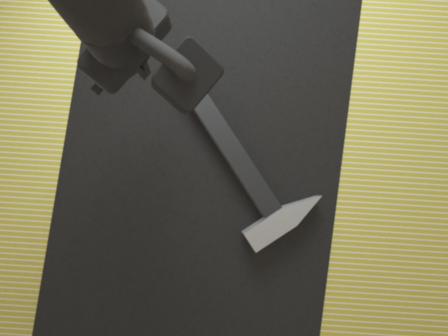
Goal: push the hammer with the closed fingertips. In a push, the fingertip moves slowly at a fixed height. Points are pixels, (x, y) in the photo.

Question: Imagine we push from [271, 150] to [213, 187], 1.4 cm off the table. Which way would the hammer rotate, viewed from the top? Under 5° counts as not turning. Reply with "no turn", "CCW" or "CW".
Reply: CCW
